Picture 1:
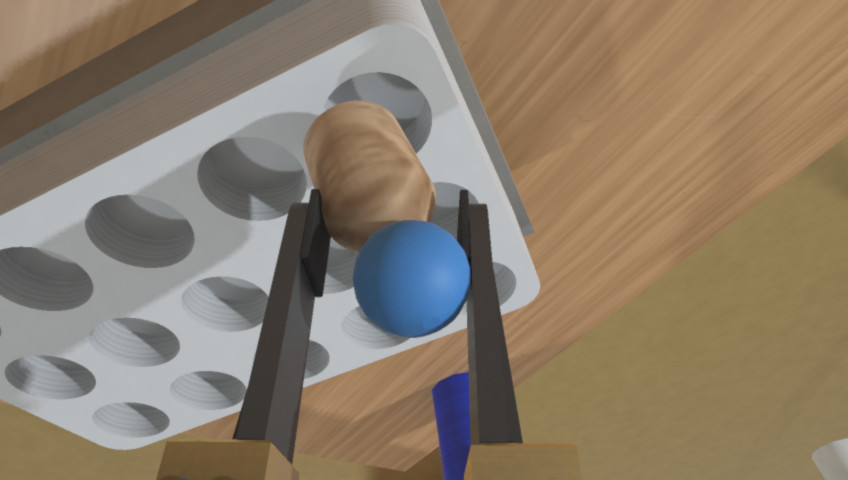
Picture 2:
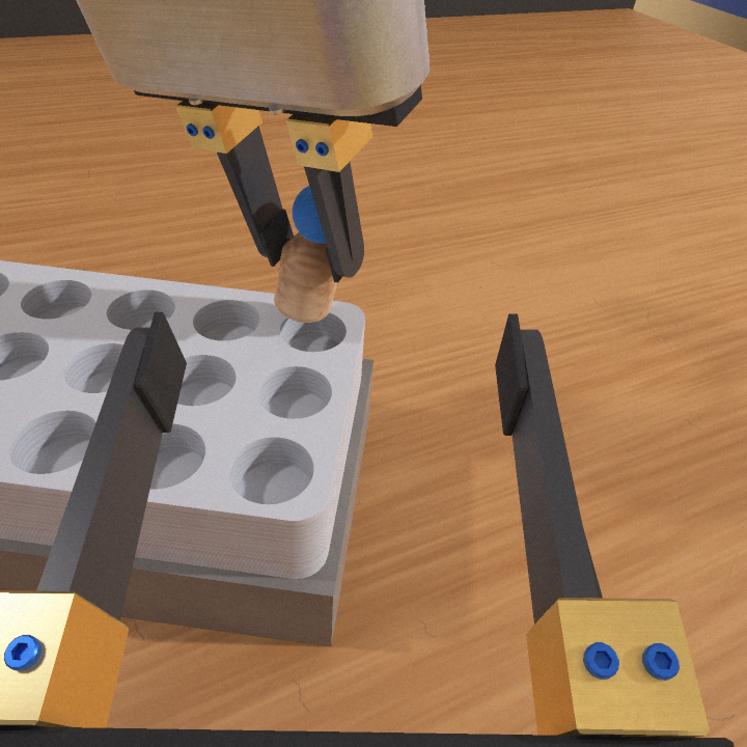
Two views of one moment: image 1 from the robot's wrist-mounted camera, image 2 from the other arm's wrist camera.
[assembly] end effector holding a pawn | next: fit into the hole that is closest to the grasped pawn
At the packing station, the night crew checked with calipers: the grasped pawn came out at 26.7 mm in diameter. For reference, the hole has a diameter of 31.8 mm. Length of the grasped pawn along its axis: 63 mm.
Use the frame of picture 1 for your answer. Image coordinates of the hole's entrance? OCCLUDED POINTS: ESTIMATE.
(377, 123)
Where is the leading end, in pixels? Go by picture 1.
(353, 145)
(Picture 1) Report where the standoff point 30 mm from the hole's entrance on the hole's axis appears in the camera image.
(385, 188)
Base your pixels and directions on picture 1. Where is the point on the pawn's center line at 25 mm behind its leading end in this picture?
(378, 201)
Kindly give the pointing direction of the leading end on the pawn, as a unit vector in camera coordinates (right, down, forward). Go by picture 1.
[-0.33, -0.66, 0.68]
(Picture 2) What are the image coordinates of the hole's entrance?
(313, 330)
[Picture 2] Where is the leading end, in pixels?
(302, 303)
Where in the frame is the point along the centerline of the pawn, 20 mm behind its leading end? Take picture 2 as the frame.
(309, 270)
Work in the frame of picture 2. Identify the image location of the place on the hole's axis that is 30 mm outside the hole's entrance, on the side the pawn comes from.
(312, 277)
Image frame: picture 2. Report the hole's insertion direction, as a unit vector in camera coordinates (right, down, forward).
[-0.06, 0.73, 0.68]
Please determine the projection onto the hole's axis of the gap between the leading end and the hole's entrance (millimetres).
12.2
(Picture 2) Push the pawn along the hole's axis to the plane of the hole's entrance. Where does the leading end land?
(302, 323)
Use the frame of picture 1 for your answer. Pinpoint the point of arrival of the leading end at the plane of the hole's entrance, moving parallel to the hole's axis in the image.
(351, 121)
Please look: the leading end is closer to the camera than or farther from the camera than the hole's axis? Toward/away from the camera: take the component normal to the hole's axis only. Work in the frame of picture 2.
Farther
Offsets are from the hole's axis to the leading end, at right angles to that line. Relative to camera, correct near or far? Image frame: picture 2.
Near
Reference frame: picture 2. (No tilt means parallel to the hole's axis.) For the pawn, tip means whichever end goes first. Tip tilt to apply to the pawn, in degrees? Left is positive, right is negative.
-10°
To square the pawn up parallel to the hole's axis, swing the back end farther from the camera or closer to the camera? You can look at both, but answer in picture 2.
Farther
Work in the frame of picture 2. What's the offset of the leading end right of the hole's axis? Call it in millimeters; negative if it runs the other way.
-5.0
